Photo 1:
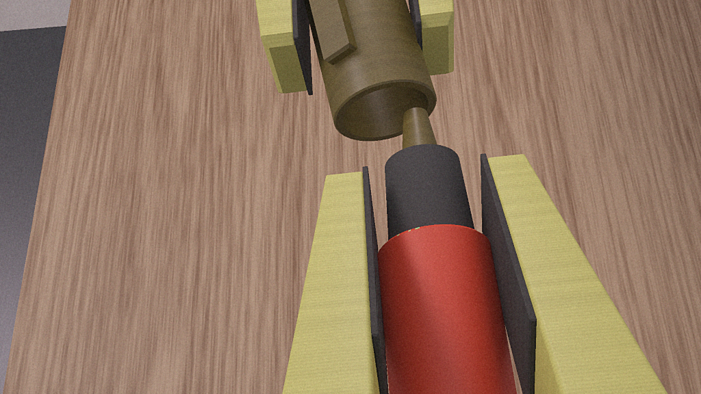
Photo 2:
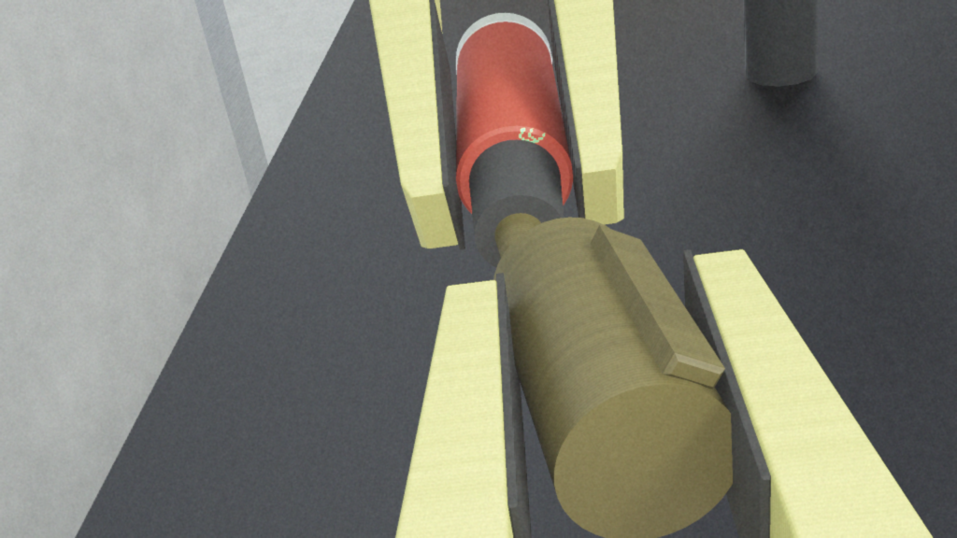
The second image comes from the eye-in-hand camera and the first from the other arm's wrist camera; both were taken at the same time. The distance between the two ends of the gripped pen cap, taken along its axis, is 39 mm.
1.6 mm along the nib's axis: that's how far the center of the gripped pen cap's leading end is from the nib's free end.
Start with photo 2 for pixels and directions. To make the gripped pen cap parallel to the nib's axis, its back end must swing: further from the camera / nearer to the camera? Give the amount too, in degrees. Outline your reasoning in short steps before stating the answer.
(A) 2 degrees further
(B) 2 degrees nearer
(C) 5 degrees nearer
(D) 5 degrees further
Leading end at (563, 282)
30 mm back along its center line: (625, 414)
If it were straight, that would be at (587, 438)
The difference has a component of 17.1 px nearer to the camera
At about 7.09 px/mm, that's 17.1 / 7.09 = 2.4 mm
Its back end leans asin(2.4 / 30) = 5° that way, so its leading end points further from the camera
Answer: D

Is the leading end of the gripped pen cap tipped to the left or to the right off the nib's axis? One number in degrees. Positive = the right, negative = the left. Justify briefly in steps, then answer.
Leading end at (563, 282)
30 mm back along its center line: (625, 414)
If it were straight, that would be at (587, 438)
The difference has a component of 40.0 px to the right
At about 9.48 px/mm, that's 40.0 / 9.48 = 4.2 mm
Its back end leans asin(4.2 / 30) = 8° that way, so its leading end points to the left
Answer: -8
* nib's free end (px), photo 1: (415, 114)
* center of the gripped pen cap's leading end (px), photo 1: (385, 113)
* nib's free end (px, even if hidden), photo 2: (523, 276)
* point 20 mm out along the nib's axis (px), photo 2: (532, 371)
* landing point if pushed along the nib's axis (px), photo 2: (562, 275)
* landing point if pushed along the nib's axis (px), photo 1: (386, 120)

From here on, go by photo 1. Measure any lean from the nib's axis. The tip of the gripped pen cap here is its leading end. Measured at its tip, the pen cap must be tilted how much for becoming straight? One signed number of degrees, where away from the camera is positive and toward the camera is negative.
-5°
